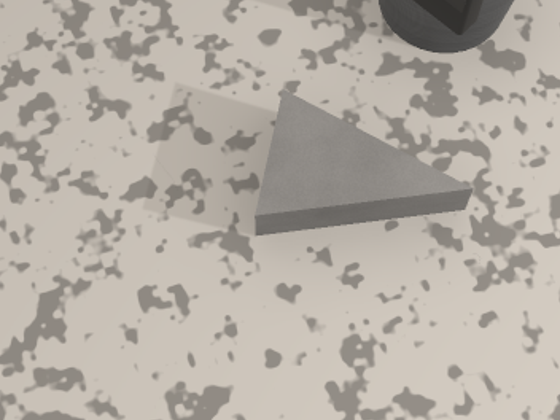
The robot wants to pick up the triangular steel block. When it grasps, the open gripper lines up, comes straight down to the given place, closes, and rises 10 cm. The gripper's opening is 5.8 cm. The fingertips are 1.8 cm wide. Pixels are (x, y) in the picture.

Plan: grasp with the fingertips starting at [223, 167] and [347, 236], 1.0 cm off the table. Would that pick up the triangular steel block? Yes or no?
No
